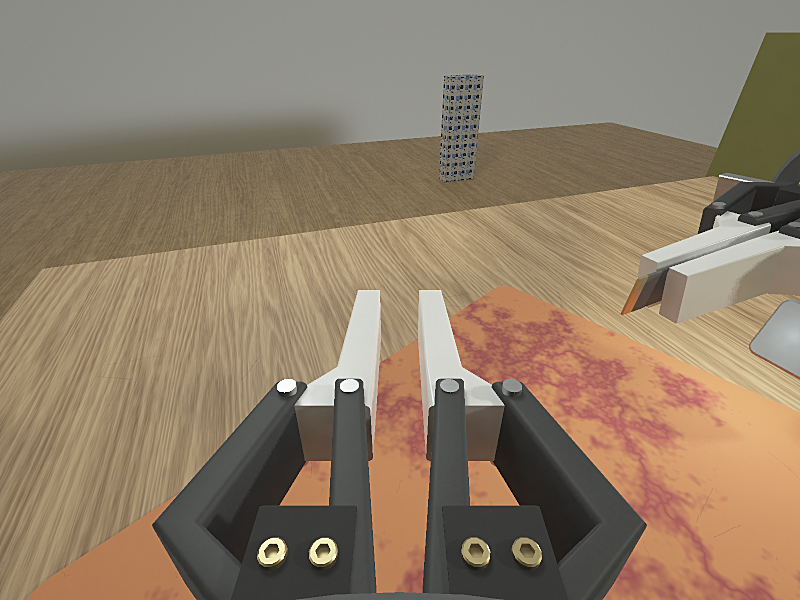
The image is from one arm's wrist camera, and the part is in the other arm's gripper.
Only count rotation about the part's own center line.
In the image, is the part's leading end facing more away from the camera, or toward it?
Toward
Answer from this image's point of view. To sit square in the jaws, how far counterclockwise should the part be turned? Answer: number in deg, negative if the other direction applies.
15
